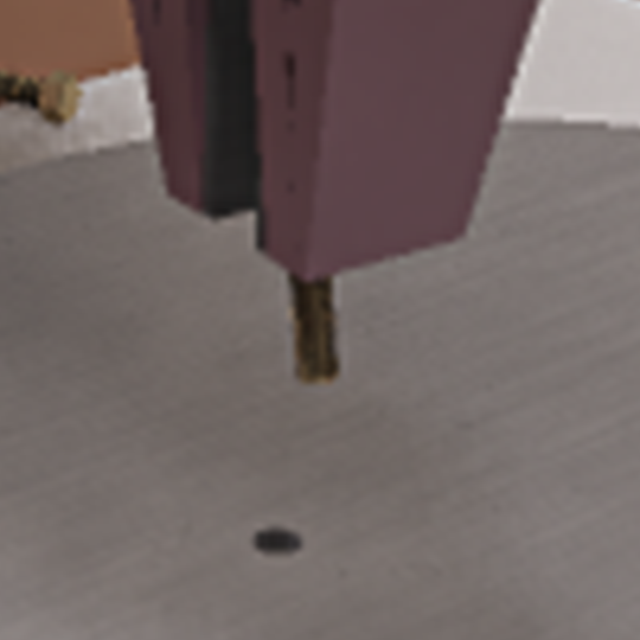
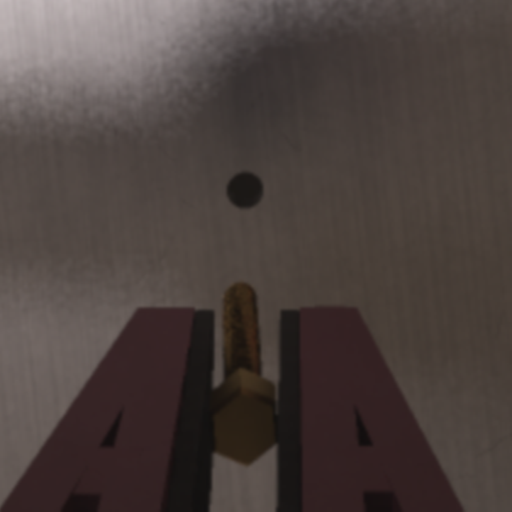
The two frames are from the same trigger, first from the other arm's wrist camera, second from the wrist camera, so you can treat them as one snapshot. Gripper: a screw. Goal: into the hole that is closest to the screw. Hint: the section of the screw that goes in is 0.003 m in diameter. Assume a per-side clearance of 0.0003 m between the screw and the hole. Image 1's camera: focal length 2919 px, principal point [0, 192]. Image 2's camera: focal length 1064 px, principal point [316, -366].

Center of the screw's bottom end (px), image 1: [318, 376]
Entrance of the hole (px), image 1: [277, 541]
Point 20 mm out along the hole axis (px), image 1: [287, 281]
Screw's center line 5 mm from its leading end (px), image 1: [312, 310]
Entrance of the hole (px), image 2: [245, 190]
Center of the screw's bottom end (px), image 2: [239, 299]
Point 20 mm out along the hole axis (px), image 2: [233, 324]
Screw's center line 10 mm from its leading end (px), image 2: [242, 369]
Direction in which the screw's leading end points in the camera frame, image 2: [-0.09, 0.09, 0.99]
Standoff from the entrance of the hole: 12.1 mm
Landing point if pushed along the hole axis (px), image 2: [246, 221]
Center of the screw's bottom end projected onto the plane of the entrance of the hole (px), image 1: [311, 529]

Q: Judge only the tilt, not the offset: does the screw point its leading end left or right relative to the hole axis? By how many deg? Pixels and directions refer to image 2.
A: 3° left

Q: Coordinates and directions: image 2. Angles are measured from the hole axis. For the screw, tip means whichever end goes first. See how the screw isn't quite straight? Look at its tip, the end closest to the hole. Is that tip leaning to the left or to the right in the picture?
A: Left

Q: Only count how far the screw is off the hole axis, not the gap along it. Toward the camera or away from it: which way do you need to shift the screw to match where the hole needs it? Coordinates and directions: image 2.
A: Toward

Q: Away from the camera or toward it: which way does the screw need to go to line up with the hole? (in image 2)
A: toward

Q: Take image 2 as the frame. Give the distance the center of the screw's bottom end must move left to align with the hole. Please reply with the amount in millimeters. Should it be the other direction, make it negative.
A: +0.3

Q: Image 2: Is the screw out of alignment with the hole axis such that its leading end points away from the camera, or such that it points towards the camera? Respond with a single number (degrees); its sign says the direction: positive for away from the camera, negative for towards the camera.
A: +5
